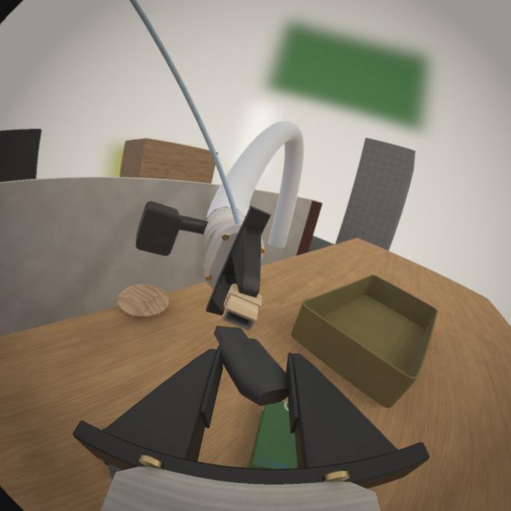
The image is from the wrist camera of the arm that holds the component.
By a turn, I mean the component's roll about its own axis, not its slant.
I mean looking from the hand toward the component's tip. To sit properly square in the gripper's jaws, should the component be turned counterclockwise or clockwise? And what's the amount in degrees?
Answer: counterclockwise, 22°

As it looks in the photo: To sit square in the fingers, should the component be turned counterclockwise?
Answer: yes
